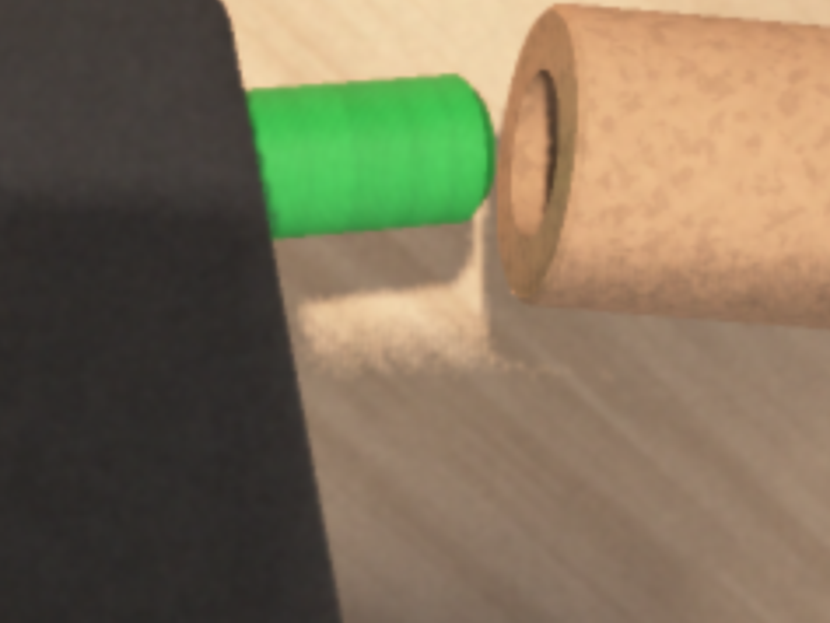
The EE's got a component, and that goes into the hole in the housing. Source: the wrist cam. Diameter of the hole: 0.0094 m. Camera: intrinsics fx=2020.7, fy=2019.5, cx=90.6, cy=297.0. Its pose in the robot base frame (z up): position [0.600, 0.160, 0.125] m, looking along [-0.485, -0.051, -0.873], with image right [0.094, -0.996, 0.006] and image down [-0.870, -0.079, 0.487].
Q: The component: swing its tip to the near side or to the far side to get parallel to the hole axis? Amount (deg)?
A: near side, 8.9 degrees
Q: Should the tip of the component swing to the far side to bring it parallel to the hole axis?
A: no
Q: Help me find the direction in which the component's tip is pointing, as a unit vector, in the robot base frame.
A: [0.08, -0.98, -0.20]
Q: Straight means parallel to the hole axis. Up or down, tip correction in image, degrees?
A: Down 8.9°
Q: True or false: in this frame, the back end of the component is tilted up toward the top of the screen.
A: False
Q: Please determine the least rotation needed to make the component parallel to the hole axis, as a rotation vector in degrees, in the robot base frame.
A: [-12, 0, -5]
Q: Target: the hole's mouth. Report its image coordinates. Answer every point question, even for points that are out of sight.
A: [534, 154]
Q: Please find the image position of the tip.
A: [473, 146]
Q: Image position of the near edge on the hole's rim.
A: [557, 156]
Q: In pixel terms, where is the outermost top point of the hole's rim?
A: [543, 69]
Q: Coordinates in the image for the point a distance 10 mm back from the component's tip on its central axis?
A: [300, 161]
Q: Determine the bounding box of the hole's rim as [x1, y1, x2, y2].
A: [511, 69, 559, 238]
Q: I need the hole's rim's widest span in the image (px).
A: 170 px
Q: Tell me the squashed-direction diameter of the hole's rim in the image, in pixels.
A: 45 px
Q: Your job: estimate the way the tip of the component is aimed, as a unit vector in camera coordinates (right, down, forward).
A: [0.98, -0.09, 0.19]
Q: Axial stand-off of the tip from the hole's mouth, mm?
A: 3 mm
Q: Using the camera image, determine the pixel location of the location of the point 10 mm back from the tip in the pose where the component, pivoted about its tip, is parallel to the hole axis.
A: [294, 131]
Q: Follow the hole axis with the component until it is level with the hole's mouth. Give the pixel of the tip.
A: [532, 151]
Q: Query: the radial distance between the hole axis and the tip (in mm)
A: 1 mm
